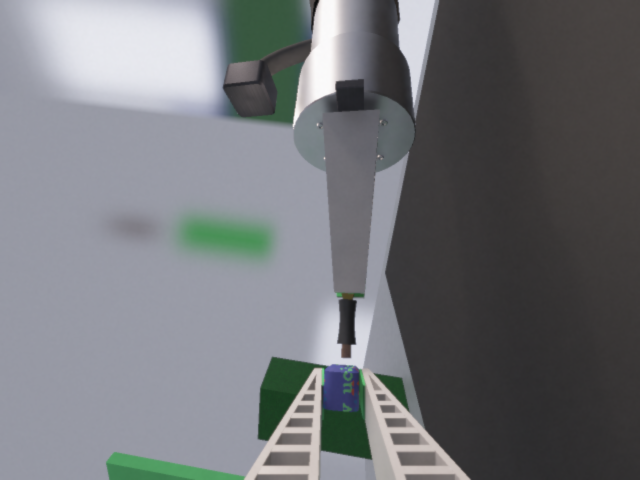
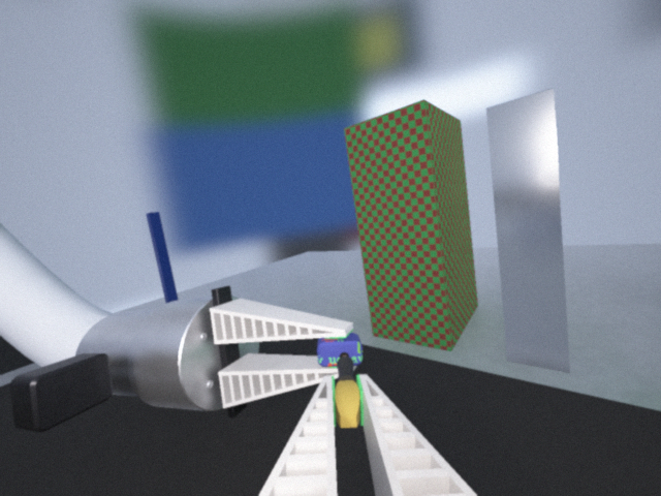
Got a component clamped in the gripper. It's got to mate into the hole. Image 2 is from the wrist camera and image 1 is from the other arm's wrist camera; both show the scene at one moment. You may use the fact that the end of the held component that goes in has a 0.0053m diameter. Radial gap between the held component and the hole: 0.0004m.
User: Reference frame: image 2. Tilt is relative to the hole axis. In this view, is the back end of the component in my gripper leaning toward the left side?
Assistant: Yes
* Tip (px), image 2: (344, 359)
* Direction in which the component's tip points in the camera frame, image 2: [0.00, -0.02, 1.00]
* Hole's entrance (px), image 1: (345, 366)
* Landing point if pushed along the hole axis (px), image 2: (344, 357)
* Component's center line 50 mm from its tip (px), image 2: (348, 413)
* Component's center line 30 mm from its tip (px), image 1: (347, 297)
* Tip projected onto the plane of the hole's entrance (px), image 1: (345, 366)
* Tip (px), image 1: (346, 358)
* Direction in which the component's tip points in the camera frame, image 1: [-0.06, 0.94, -0.35]
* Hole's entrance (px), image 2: (344, 356)
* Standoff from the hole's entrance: 0.0035 m
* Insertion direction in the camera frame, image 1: [-0.05, 0.92, -0.39]
